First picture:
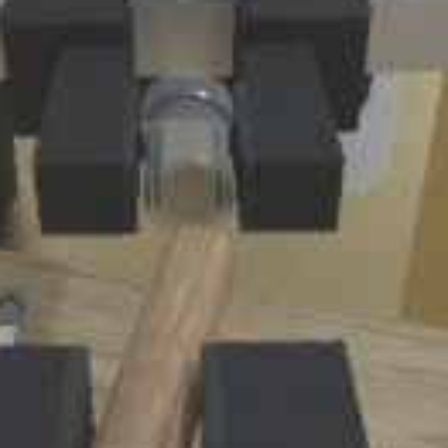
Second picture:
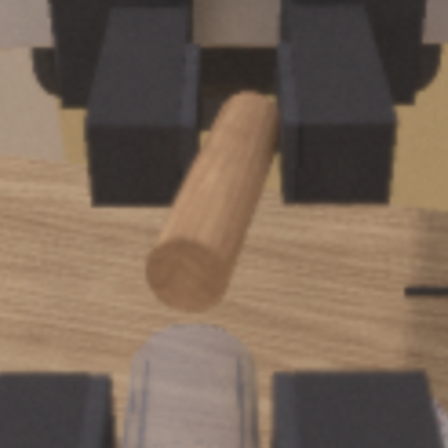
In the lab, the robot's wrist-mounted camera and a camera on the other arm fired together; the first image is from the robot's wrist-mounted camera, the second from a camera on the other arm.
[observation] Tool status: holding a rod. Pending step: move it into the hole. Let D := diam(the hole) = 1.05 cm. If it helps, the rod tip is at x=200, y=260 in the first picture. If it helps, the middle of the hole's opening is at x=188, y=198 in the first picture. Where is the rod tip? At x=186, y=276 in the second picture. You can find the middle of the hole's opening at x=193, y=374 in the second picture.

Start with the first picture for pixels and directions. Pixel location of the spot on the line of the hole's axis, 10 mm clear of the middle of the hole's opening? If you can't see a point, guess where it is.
x=189, y=232

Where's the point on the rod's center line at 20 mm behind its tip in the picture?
x=172, y=348

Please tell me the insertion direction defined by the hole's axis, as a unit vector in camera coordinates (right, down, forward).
[0.00, -0.66, 0.75]

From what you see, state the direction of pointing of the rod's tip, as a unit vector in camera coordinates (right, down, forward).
[0.19, -0.66, 0.73]

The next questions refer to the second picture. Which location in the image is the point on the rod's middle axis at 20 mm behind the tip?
x=218, y=201

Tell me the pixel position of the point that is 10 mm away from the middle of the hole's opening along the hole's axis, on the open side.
x=195, y=323

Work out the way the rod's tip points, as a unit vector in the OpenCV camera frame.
[-0.19, 0.64, -0.74]

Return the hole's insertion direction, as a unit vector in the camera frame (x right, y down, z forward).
[-0.01, 0.66, -0.75]

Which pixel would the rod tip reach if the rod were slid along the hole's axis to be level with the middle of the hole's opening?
x=181, y=368

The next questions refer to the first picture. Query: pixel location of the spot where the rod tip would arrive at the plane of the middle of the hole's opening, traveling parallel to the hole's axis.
x=197, y=193

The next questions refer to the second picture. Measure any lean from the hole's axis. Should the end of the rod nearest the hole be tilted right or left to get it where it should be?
right

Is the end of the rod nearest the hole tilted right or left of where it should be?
left

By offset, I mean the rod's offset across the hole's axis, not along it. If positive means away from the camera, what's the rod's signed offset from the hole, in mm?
-0.8 mm

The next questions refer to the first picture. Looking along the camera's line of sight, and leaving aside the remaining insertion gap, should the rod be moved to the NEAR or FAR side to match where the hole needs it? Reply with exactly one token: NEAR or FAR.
FAR

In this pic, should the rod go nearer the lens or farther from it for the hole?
Farther
